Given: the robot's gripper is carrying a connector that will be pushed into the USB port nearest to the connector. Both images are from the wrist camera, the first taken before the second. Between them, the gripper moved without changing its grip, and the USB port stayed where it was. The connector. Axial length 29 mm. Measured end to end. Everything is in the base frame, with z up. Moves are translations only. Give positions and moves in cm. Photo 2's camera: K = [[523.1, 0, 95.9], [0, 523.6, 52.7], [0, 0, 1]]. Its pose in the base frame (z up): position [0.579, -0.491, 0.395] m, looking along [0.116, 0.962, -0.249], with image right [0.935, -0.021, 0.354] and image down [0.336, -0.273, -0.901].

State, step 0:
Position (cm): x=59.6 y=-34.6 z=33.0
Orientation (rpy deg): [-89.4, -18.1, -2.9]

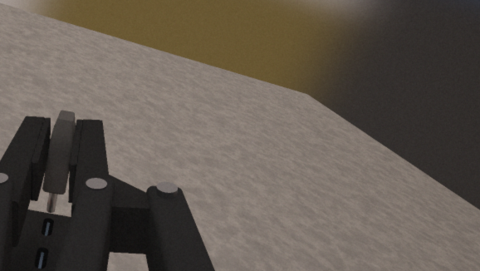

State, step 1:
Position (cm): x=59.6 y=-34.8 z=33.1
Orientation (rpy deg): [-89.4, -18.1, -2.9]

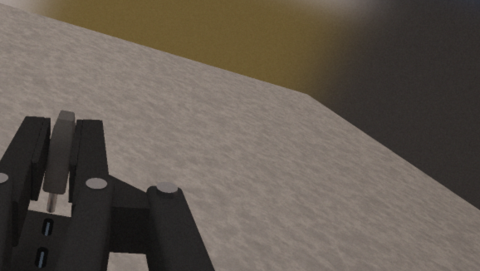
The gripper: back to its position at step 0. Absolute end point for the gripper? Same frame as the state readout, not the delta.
x=59.6 y=-34.6 z=33.0
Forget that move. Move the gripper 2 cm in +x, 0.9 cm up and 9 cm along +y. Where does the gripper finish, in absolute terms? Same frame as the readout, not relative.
x=61.6 y=-25.8 z=34.0
